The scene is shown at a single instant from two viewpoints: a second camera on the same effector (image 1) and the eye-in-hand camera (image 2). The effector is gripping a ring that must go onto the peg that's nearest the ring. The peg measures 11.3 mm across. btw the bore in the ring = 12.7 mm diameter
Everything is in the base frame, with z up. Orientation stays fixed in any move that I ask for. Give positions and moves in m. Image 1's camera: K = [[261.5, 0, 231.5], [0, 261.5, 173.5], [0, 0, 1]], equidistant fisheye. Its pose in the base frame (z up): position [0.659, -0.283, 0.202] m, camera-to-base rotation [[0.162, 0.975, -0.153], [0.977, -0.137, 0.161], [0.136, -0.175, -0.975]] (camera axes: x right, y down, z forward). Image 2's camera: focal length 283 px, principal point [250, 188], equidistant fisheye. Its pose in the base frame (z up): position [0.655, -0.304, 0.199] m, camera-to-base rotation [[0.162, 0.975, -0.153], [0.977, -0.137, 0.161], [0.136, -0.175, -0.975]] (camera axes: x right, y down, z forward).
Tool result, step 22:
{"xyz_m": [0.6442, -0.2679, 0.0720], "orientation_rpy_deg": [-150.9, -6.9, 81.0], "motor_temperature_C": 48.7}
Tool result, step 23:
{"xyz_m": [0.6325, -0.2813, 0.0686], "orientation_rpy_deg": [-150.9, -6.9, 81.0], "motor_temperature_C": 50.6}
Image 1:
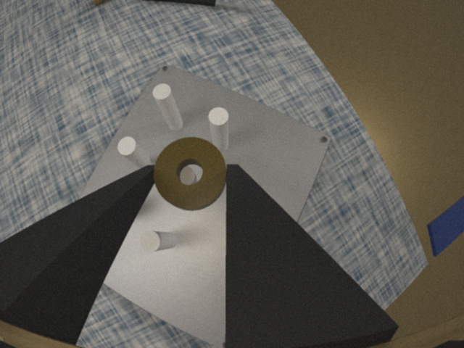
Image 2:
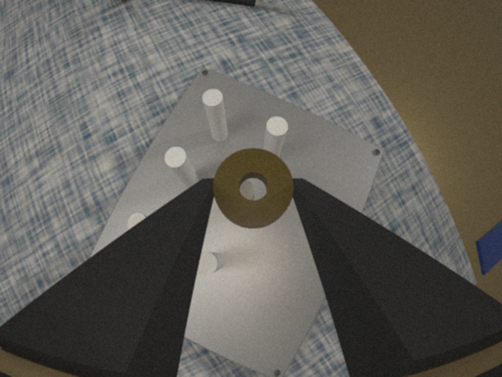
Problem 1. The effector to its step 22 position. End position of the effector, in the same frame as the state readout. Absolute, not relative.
[0.6442, -0.2679, 0.0720]
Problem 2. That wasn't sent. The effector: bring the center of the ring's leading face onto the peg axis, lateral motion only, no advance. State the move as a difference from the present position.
[-0.0018, -0.0044, -0.0006]
